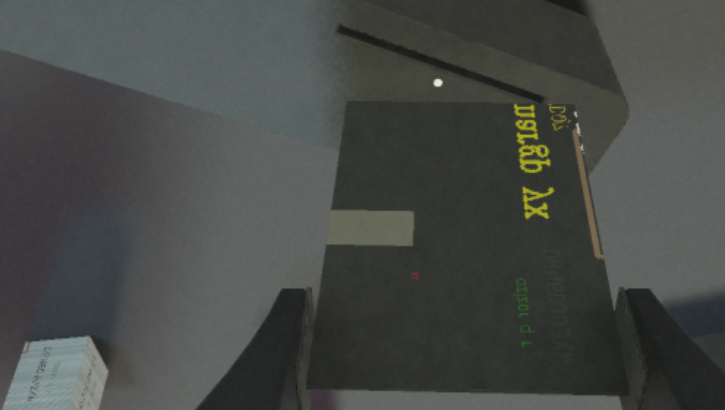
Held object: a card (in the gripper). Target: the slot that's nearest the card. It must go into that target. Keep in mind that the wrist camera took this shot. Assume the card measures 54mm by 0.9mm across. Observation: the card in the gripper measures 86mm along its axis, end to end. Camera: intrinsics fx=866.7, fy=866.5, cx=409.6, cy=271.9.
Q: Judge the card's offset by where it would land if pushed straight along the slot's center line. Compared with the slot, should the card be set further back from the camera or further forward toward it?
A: Further forward

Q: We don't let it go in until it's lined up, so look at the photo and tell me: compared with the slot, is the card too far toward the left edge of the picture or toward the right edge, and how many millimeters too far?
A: Toward the right edge, 2.2 mm

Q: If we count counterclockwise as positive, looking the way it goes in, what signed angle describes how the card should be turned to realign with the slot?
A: -23°

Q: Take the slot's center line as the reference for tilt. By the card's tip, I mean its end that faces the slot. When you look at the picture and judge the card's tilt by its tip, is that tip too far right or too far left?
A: The tip is too far right.

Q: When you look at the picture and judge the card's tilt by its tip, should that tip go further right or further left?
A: The tip should go further left.

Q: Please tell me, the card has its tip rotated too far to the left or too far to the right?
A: Too far to the right.
